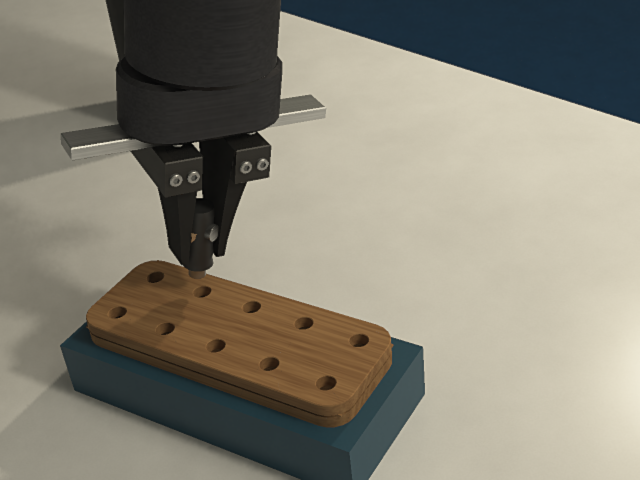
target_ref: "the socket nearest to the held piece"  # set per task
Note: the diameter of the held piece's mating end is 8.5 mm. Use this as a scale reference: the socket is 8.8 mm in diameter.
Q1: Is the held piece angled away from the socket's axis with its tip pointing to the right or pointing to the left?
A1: Left
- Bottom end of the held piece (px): (197, 274)
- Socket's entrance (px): (201, 291)
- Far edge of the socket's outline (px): (200, 286)
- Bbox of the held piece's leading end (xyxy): [188, 269, 205, 279]
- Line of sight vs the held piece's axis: 54.2°
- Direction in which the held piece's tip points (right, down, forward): [-0.09, 0.83, 0.55]
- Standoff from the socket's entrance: 9.8 mm
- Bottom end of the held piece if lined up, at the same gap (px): (198, 275)
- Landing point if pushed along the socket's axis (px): (200, 289)
